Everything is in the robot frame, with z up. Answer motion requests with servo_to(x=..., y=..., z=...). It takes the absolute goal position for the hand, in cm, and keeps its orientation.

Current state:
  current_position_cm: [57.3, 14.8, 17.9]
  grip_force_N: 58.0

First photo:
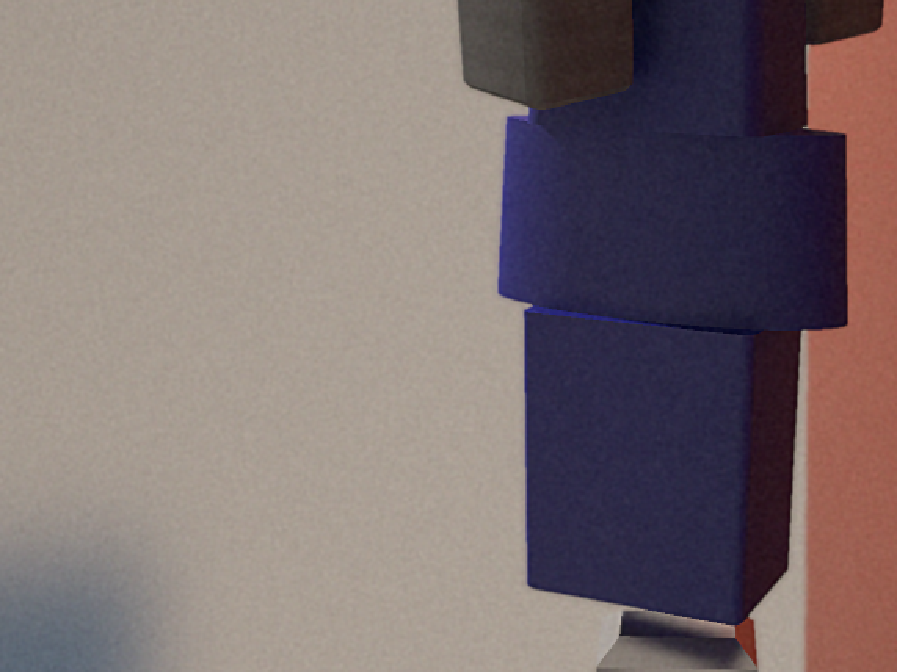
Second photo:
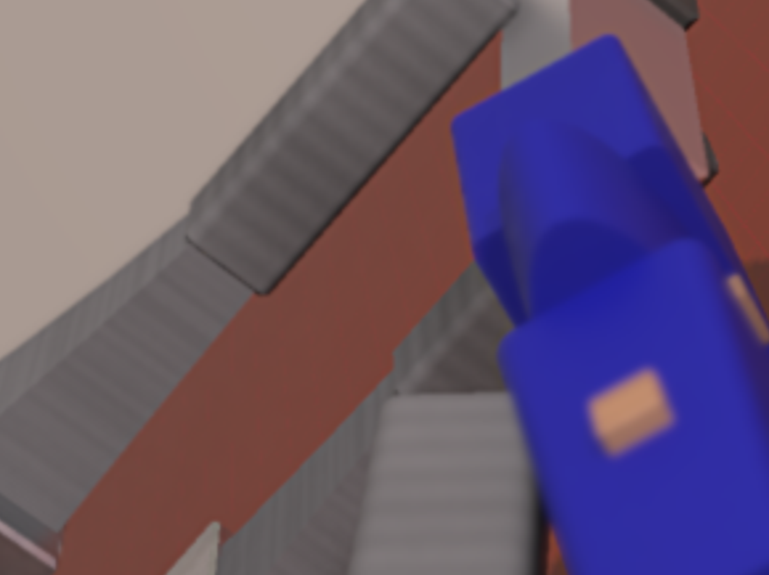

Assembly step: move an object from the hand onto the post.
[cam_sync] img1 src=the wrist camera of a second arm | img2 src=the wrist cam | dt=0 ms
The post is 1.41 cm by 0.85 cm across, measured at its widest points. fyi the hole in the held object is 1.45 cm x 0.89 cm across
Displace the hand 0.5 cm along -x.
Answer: servo_to(x=56.8, y=14.8, z=17.9)

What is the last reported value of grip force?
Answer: 58.0 N
